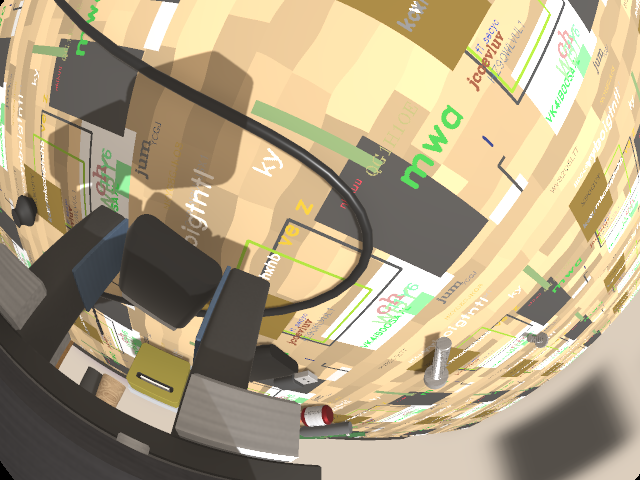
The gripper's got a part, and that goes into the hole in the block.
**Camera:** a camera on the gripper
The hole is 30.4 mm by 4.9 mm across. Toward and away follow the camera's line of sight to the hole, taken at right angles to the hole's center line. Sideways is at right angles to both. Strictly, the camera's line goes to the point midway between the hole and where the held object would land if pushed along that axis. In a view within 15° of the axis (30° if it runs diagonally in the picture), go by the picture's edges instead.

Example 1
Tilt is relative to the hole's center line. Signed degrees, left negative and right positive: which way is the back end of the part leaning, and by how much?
+10°
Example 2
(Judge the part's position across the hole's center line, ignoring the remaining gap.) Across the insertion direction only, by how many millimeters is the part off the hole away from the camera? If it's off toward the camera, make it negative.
+2.0 mm
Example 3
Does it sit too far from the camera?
Yes.
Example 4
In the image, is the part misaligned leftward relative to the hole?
No
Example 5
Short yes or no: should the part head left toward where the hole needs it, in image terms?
Yes
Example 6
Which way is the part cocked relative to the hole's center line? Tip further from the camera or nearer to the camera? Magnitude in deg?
further, 15°
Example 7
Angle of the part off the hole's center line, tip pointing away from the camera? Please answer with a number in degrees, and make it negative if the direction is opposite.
+15
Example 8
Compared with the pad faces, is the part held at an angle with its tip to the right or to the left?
left
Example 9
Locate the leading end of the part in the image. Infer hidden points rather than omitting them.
(149, 311)
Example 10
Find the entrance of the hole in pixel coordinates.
(154, 382)
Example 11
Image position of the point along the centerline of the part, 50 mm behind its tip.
(174, 255)
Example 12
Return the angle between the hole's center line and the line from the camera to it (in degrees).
18°
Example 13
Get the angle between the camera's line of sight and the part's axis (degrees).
21°
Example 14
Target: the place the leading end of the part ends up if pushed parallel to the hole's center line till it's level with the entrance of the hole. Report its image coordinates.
(161, 378)
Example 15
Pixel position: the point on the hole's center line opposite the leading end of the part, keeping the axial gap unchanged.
(136, 316)
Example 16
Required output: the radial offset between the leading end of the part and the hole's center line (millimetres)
6.7 mm
